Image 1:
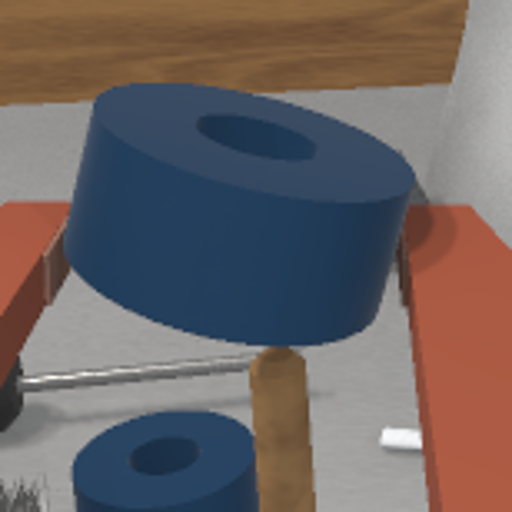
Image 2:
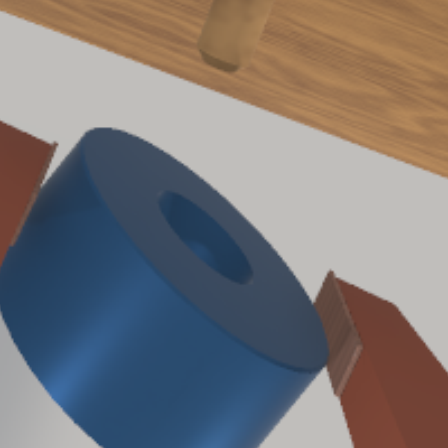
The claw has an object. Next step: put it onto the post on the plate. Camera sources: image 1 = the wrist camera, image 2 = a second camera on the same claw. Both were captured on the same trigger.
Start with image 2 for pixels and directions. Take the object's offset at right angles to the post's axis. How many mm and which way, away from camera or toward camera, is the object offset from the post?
10 mm toward the camera.

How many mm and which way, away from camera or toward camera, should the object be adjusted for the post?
10 mm away from the camera.

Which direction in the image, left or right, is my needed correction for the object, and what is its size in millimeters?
Left, 6 mm

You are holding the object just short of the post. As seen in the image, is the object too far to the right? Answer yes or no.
Yes

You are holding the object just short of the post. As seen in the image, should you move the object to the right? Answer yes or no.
No

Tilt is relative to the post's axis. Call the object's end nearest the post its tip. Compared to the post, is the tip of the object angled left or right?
Right.
